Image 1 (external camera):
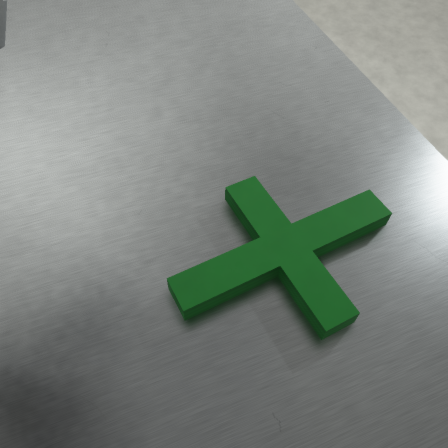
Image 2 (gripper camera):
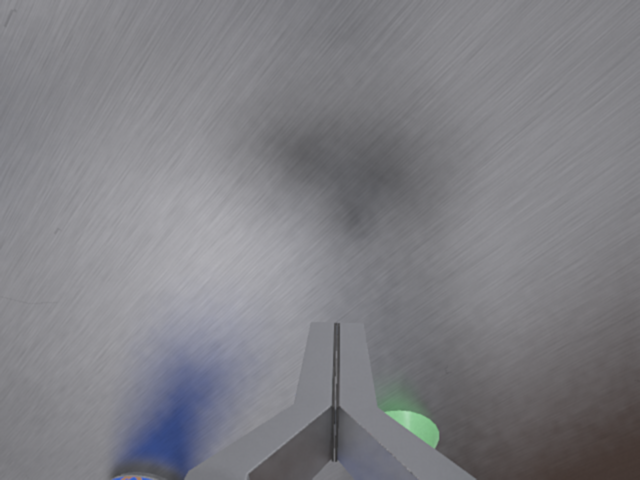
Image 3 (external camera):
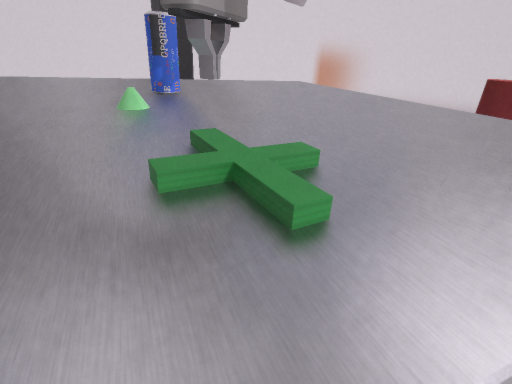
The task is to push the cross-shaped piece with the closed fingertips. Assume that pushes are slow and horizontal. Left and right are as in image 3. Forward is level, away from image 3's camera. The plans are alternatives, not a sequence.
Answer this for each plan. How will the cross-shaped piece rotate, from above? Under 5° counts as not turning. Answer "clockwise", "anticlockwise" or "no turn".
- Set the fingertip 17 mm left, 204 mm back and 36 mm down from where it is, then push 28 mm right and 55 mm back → anticlockwise
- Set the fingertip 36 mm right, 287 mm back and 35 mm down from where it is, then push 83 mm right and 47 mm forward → anticlockwise
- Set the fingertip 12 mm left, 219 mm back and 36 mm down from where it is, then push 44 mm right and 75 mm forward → clockwise
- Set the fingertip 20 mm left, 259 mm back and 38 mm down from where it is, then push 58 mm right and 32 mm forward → no turn
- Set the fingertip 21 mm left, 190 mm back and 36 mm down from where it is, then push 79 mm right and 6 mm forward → clockwise
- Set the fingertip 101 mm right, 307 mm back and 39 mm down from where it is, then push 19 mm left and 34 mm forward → no turn
